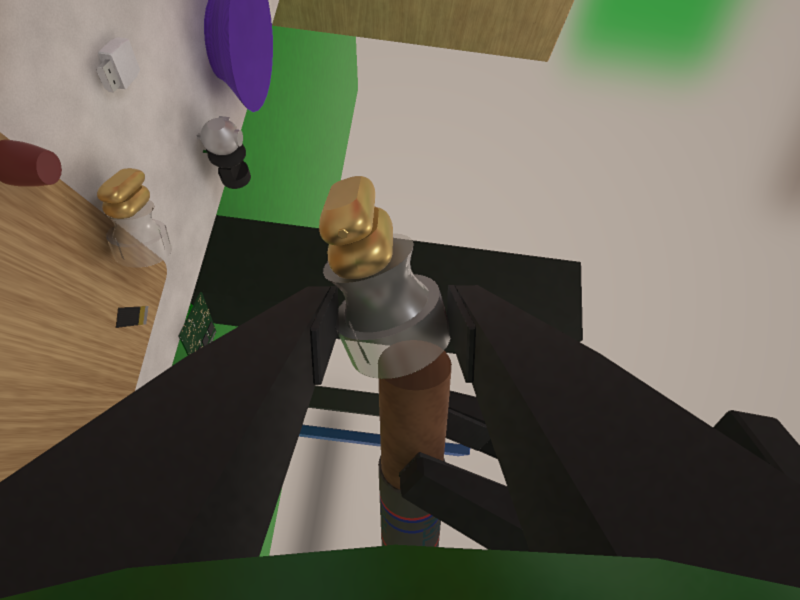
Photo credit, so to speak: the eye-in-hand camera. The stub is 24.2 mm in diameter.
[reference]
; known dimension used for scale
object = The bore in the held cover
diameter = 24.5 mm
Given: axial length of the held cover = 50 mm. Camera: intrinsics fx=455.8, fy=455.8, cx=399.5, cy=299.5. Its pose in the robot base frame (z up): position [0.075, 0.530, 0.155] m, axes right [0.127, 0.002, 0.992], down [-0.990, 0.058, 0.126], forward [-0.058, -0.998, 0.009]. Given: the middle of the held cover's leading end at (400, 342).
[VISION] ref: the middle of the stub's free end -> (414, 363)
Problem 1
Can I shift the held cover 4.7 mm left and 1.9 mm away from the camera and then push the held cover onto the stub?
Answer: No. That move goes the wrong way. Tilt the held cover's rear end 17.0 degrees right, pivoting on its leading end. Shift the held cover 4.7 mm right and 1.9 mm away from the camera. Then guide it straight on.
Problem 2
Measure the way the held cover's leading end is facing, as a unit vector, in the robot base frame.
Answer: [-0.80, -0.46, 0.40]
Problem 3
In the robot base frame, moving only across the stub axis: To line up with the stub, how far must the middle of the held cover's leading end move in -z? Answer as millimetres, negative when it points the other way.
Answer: -4.6
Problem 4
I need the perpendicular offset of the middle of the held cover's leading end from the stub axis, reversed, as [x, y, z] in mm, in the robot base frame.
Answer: [1.5, -1.5, 4.6]
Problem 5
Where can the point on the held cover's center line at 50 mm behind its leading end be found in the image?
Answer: (343, 192)
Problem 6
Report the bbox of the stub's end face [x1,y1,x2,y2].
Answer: [377, 340, 451, 390]
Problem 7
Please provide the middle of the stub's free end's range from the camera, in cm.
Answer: 15.1 cm
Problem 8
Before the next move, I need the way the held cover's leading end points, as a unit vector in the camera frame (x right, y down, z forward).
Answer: [0.29, 0.81, 0.51]
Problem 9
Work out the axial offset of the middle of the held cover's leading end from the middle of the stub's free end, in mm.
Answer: 10.5 mm
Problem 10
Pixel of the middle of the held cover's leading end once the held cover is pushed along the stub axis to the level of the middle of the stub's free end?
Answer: (400, 367)
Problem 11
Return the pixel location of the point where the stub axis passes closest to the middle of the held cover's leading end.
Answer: (415, 338)
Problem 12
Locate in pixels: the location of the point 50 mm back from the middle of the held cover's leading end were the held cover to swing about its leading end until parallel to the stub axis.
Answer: (400, 187)
